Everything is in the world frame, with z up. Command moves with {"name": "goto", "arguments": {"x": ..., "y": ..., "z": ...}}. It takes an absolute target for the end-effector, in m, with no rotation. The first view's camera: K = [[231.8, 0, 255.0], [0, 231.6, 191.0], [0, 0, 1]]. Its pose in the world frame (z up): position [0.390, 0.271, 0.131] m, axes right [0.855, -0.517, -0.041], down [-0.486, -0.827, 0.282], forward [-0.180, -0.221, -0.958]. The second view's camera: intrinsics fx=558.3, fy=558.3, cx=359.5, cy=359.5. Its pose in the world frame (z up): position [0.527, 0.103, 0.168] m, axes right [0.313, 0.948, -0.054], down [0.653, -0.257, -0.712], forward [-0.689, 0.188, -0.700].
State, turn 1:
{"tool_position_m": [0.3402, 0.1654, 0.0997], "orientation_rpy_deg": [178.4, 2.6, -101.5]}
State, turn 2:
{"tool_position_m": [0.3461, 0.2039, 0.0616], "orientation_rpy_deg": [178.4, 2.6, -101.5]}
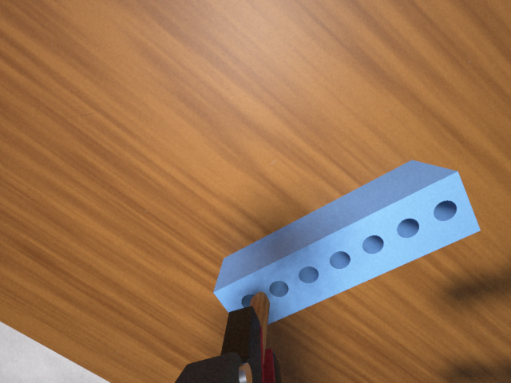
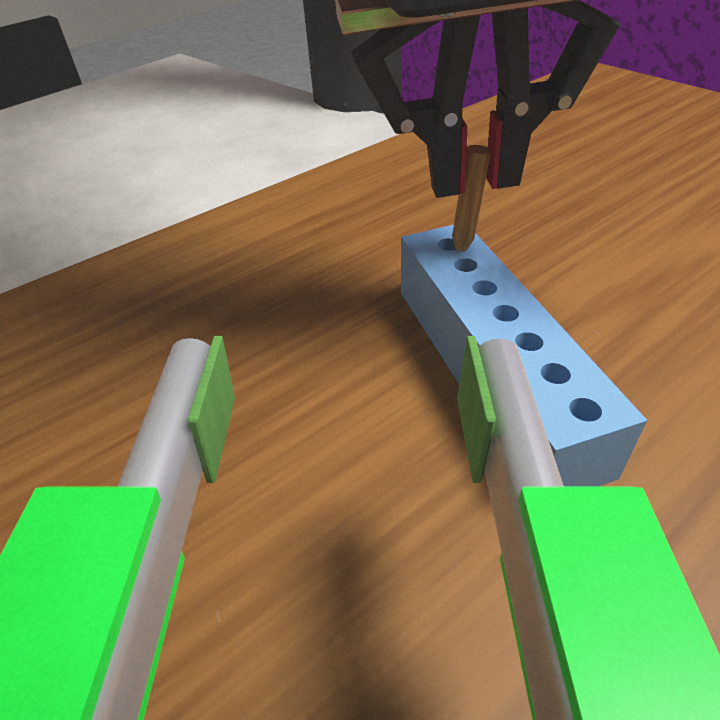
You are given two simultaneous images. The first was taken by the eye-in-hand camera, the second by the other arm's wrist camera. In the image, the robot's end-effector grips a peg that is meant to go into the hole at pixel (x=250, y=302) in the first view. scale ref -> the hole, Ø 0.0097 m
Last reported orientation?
[178.4, 2.6, -101.5]
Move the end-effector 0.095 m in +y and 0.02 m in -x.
{"name": "goto", "arguments": {"x": 0.3261, "y": 0.2989, "z": 0.0616}}
